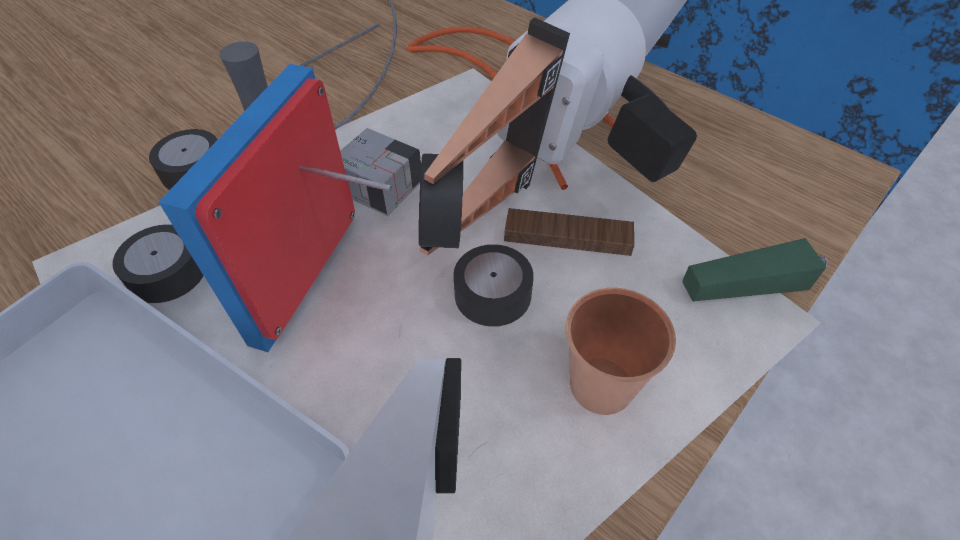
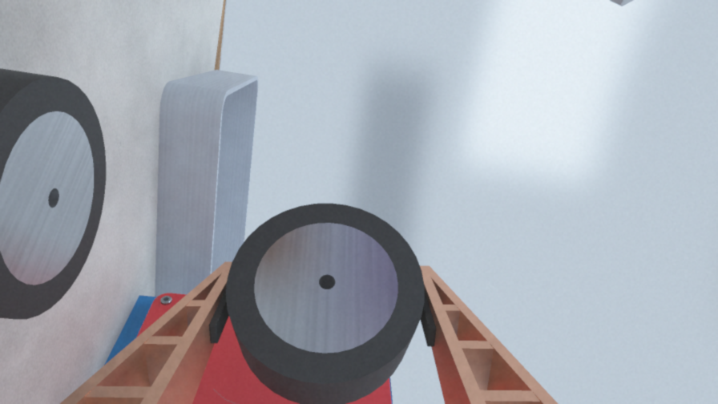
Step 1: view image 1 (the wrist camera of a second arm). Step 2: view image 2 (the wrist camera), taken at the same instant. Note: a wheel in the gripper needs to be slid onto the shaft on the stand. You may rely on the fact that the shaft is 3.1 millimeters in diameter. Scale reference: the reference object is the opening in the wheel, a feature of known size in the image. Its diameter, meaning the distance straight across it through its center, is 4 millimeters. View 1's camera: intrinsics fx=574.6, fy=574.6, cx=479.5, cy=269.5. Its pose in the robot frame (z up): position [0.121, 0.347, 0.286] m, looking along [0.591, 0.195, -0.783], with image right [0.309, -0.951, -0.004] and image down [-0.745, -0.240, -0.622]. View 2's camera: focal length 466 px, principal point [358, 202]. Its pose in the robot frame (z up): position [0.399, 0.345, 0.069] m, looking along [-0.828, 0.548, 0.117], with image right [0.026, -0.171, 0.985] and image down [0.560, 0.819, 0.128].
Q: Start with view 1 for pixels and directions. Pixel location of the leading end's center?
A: [420, 200]
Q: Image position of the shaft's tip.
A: [390, 188]
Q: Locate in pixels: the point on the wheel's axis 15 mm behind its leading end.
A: [450, 201]
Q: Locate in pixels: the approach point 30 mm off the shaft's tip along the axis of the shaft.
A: [446, 201]
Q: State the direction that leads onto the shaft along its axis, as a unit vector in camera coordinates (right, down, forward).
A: [-0.95, -0.24, 0.20]
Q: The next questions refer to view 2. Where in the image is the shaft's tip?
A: [331, 354]
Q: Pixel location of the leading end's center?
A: [325, 316]
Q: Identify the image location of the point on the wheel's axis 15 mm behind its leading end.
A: [326, 291]
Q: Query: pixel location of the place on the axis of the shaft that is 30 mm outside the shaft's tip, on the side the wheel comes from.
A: [347, 279]
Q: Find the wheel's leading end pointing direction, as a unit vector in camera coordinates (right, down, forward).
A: [-0.08, 0.60, 0.80]
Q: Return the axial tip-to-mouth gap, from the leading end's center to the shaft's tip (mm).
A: 15.9
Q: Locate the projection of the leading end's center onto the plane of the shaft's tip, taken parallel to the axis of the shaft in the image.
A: [318, 353]
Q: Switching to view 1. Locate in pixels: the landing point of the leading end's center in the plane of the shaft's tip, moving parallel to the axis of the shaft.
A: [391, 193]
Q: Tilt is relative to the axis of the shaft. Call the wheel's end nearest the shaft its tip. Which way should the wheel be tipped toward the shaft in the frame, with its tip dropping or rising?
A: rising
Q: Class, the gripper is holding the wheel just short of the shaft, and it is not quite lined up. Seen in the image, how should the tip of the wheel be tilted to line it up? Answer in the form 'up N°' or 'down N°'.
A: up 10°
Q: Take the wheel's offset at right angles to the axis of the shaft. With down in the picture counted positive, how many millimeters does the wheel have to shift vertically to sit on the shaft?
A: -2.5 mm
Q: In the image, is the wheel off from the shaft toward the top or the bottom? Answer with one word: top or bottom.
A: bottom
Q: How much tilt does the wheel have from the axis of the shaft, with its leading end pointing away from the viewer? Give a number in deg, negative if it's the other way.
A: -17
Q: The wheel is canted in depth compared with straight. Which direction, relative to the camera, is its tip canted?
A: Toward the camera
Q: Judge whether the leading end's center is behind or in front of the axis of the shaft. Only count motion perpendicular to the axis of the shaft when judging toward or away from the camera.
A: behind
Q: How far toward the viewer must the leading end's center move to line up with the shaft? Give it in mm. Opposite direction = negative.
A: +3.1
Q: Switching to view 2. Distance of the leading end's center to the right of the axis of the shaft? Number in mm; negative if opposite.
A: -3.9
